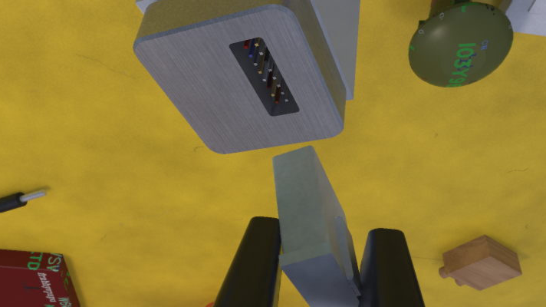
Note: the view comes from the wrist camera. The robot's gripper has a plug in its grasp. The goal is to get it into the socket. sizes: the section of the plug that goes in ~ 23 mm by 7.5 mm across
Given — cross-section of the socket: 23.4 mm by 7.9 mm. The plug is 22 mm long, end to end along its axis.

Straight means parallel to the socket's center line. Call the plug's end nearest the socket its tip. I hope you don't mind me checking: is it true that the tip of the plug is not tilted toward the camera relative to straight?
Yes
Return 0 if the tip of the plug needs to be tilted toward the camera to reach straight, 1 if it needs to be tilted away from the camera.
0
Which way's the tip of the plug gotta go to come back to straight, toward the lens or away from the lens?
Toward
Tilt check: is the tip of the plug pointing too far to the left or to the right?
left
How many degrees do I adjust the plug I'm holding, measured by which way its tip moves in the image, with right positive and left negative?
12°
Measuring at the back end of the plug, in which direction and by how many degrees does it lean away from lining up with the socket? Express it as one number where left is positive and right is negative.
-12°
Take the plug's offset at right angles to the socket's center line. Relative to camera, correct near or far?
Far
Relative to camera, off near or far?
Near
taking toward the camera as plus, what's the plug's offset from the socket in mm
+7 mm
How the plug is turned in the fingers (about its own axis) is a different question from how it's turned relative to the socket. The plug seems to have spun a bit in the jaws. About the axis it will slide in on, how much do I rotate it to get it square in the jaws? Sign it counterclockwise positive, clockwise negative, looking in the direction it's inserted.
-21°
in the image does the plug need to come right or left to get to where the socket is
left
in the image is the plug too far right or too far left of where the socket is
too far right
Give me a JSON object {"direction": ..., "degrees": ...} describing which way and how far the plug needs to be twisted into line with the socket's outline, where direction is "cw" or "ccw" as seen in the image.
{"direction": "ccw", "degrees": 2}
